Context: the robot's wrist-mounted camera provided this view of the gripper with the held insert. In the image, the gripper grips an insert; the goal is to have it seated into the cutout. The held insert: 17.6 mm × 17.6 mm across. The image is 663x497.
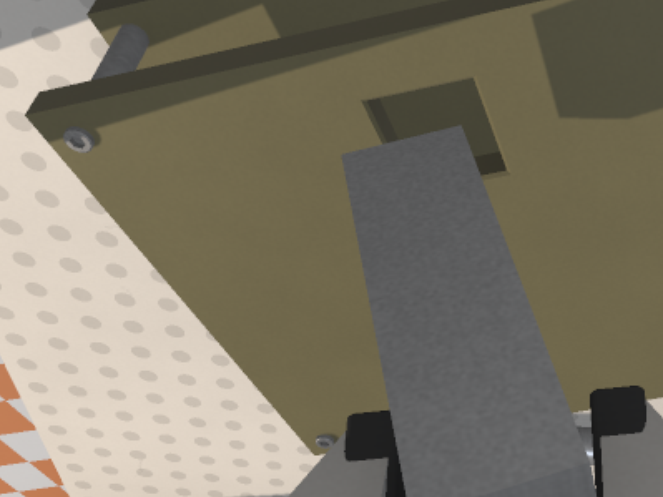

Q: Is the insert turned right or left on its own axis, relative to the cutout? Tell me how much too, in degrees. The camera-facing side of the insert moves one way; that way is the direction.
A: 6 degrees right
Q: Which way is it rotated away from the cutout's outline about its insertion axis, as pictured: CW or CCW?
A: CW
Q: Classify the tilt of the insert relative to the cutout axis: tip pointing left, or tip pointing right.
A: Left
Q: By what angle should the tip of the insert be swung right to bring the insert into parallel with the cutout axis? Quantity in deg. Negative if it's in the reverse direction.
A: 12
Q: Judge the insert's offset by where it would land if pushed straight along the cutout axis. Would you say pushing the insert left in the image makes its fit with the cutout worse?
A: Yes
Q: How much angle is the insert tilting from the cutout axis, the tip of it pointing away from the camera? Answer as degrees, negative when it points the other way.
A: 9
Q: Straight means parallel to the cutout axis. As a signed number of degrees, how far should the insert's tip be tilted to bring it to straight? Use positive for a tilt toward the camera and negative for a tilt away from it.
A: +9°
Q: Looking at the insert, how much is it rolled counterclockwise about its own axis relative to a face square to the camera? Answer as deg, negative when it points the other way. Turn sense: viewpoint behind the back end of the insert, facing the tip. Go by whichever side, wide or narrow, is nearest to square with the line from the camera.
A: 1
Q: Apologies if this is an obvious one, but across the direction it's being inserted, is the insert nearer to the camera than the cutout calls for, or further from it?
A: nearer
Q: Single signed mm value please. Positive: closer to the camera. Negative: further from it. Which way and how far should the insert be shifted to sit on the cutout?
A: -3
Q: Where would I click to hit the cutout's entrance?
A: (439, 139)
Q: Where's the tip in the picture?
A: (418, 191)
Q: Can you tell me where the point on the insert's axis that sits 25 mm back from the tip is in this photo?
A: (447, 291)
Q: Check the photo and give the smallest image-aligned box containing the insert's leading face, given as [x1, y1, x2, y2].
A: [341, 125, 486, 253]
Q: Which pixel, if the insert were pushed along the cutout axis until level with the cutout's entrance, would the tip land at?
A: (428, 118)
